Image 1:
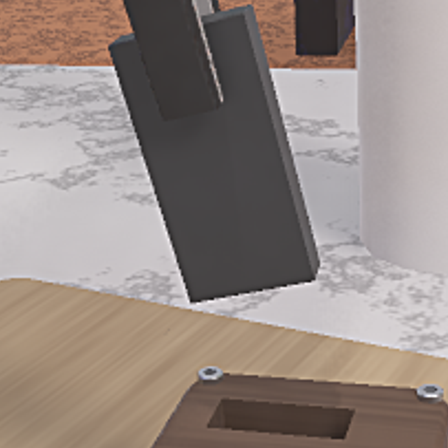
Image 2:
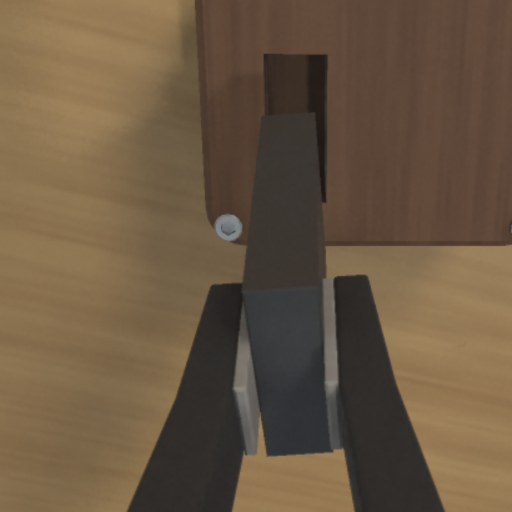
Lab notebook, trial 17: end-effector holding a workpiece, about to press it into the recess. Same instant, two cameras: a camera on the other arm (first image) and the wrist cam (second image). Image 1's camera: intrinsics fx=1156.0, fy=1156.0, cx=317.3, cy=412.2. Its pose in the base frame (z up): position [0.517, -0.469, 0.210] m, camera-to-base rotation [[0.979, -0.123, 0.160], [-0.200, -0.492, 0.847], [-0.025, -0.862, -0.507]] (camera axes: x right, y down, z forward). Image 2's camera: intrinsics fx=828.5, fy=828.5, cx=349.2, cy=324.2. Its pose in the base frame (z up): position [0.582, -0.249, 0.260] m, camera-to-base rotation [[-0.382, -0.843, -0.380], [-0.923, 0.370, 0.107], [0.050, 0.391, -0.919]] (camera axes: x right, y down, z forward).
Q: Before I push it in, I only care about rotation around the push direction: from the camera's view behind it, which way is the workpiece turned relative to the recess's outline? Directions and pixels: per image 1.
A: Counterclockwise
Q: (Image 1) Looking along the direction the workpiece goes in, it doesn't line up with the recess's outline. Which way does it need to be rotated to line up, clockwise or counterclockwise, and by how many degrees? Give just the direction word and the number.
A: clockwise 4
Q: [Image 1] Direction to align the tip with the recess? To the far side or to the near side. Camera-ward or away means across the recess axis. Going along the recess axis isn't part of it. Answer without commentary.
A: near side
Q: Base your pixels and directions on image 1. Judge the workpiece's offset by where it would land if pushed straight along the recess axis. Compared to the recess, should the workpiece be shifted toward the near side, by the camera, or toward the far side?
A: Toward the near side, 1.0 mm.
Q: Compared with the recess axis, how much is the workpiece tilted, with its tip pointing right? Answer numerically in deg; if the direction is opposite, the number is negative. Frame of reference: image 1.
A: 12
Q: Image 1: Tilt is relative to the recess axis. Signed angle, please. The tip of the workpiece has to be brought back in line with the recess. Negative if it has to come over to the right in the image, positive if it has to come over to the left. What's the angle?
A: 12°
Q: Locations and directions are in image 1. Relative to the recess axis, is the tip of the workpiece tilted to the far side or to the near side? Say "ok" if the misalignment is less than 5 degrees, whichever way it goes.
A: ok
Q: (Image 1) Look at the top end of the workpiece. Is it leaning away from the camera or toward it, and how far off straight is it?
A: Away from the camera, 4 degrees
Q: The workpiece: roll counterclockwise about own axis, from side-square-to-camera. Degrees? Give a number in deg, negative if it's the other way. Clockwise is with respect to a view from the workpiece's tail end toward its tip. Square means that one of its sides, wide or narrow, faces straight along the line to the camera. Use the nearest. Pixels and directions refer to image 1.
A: -16
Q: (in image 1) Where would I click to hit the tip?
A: (256, 284)
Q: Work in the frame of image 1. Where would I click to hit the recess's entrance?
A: (281, 418)
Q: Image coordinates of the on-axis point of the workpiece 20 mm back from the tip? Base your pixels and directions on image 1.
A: (231, 200)
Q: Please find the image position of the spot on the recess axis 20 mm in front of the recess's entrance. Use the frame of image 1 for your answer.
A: (277, 343)
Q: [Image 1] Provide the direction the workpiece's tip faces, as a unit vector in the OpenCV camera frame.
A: [0.24, 0.86, 0.45]
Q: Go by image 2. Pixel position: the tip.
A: (295, 186)
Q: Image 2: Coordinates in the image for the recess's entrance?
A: (296, 131)
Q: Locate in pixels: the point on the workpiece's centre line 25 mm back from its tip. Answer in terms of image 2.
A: (293, 253)
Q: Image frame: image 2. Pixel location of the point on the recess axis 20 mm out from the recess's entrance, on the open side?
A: (295, 148)
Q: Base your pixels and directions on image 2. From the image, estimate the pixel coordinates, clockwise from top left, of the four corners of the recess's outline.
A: (263, 53), (327, 54), (326, 203), (266, 202)
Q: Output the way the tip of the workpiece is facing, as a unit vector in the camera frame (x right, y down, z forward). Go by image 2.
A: [-0.04, -0.59, 0.81]
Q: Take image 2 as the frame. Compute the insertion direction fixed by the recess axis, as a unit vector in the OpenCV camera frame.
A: [-0.05, -0.39, 0.92]
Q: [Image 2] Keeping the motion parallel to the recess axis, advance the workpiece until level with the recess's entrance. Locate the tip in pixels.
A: (296, 150)
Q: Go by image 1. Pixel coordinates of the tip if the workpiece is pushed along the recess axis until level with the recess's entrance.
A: (263, 417)
